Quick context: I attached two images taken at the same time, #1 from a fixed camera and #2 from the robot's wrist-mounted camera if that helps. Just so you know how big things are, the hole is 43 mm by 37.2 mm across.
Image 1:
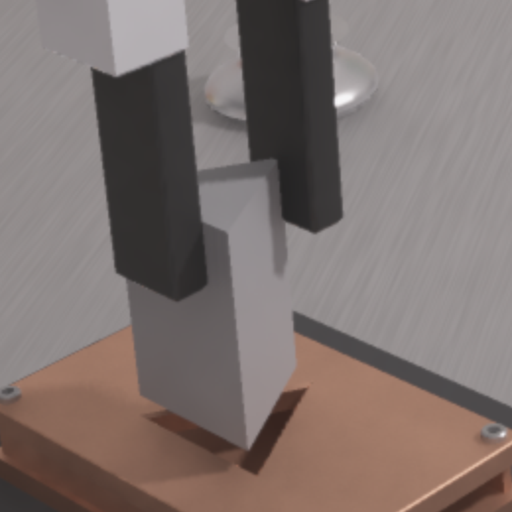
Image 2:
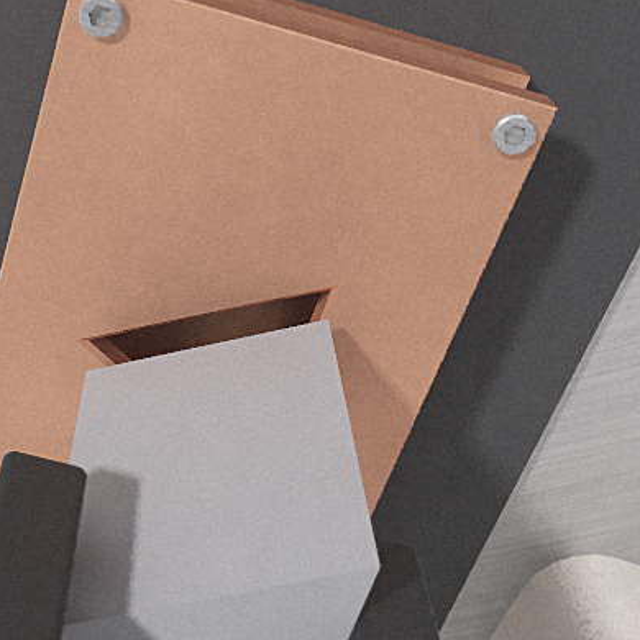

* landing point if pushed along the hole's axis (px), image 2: [221, 388]
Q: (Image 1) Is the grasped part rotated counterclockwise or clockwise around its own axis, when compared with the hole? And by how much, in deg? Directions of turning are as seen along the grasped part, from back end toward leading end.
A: 1 degree counterclockwise
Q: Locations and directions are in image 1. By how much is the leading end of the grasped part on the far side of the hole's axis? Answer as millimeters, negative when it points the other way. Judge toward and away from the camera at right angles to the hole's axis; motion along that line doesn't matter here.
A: +1.7
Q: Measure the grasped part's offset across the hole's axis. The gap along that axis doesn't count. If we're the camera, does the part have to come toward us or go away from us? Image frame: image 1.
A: toward us
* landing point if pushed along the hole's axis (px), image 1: [230, 420]
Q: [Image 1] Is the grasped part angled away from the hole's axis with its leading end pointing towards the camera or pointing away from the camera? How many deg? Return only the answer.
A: 0 degrees
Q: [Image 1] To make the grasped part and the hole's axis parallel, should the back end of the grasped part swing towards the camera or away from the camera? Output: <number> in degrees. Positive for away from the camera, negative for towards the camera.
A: 0
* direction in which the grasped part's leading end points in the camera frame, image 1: [0.04, 0.89, 0.46]
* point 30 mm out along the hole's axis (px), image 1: [224, 321]
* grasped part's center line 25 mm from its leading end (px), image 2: [224, 494]
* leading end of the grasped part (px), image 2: [222, 405]
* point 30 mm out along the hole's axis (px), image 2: [228, 484]
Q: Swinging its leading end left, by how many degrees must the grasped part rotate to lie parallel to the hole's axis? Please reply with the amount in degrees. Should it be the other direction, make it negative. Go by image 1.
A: -1
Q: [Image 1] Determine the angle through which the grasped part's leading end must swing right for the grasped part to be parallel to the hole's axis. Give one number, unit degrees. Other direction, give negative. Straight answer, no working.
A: +1
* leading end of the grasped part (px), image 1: [228, 403]
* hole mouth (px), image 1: [236, 423]
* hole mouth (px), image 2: [224, 377]
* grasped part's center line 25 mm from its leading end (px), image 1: [219, 318]
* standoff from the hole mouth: 5.2 mm
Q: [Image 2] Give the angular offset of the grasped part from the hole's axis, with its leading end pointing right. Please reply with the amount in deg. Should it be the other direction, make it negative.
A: 0
